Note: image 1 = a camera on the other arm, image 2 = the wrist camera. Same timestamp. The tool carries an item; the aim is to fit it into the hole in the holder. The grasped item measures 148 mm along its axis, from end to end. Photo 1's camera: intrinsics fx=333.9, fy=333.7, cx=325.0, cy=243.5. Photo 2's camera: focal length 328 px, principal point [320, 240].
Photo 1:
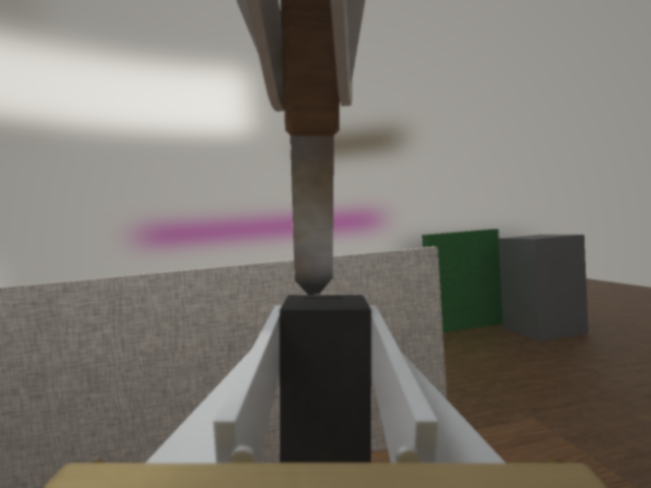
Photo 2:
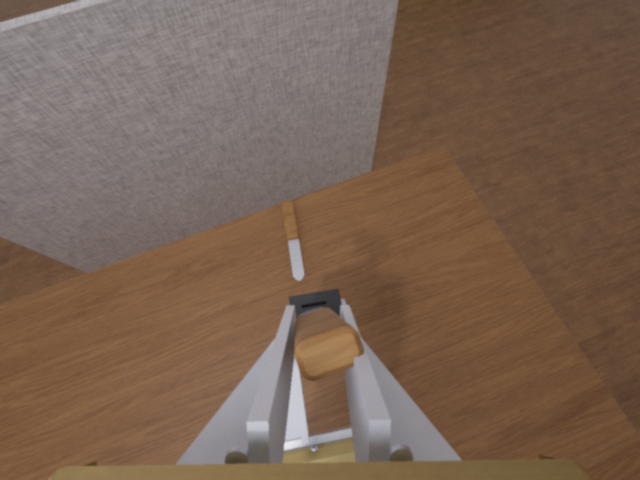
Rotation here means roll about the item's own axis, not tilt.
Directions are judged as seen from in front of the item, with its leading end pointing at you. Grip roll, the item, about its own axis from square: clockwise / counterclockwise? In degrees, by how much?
18.1° clockwise
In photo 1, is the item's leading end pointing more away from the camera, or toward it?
Away
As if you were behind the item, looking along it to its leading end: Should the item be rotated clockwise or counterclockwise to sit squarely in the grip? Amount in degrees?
18.1° clockwise
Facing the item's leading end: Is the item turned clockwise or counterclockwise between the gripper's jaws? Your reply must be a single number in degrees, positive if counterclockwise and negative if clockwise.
-18.1
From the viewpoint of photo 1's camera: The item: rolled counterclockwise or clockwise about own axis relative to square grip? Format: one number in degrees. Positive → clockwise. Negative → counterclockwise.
-18.1
